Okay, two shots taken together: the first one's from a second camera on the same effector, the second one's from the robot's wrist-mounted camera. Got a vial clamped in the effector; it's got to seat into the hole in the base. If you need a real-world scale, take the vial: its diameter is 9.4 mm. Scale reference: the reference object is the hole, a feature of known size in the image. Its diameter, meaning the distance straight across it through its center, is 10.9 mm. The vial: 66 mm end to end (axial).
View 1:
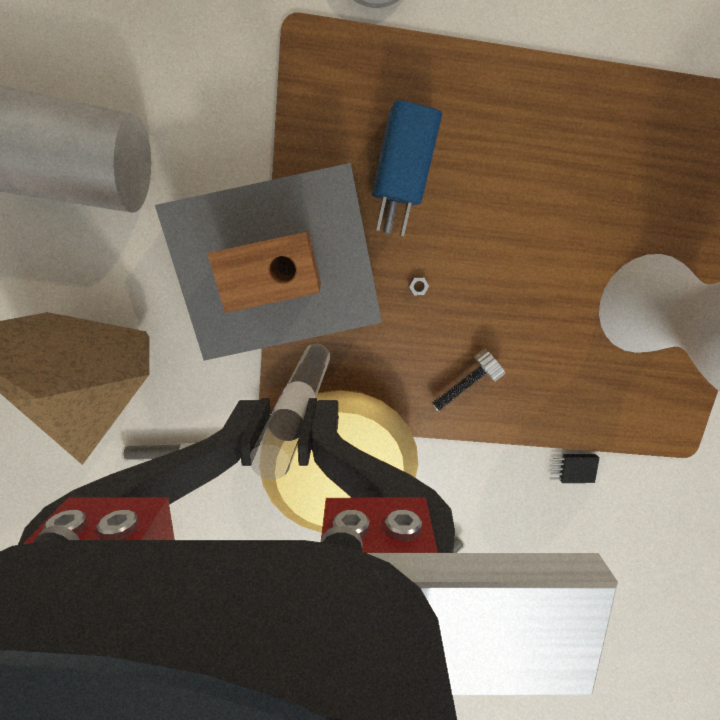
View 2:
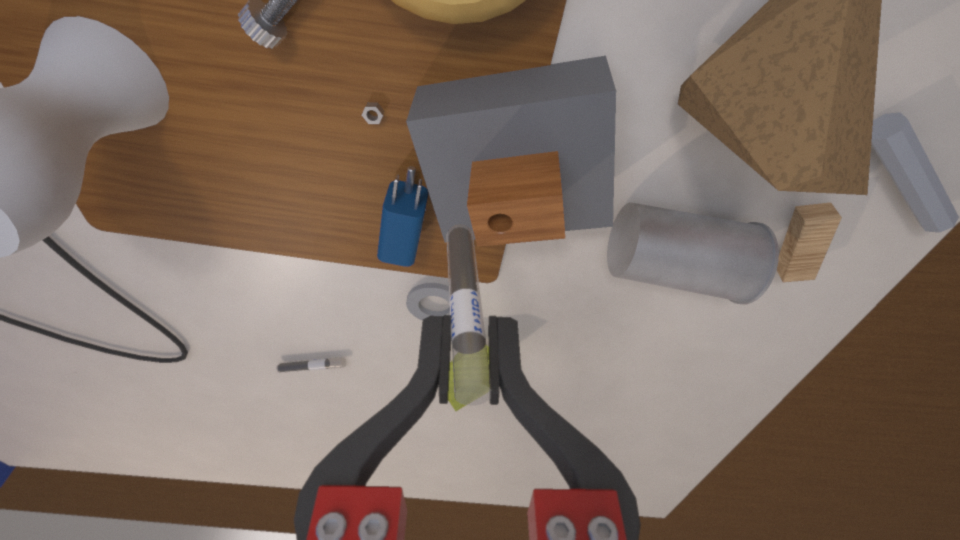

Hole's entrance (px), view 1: [282, 269]
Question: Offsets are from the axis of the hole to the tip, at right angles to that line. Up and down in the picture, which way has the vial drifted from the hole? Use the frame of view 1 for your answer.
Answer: Down
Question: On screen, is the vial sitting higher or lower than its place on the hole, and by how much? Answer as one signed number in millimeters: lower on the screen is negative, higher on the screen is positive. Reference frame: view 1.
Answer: -26.6 mm
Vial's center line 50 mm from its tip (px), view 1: [286, 425]
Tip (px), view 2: [459, 234]
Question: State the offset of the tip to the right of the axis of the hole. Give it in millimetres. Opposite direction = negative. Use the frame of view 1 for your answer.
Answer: 14.7
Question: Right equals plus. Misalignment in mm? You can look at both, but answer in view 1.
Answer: 14.7 mm
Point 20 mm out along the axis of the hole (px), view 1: [277, 274]
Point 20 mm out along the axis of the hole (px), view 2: [498, 255]
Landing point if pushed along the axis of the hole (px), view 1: [319, 332]
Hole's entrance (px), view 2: [500, 223]
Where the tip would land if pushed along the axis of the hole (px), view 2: [467, 172]
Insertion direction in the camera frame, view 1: [-0.06, -0.28, 0.96]
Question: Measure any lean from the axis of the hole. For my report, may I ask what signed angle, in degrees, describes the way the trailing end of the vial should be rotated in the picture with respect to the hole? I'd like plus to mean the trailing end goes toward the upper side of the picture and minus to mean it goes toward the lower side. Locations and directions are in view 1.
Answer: +6°
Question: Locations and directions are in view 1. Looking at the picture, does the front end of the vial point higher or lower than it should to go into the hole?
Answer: higher
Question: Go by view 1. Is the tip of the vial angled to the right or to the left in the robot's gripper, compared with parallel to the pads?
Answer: Right
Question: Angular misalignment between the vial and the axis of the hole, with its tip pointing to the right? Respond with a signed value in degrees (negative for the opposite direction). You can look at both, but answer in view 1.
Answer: 8
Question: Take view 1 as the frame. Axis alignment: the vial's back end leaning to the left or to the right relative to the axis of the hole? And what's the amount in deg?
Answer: Left, 8 degrees
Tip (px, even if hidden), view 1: [317, 354]
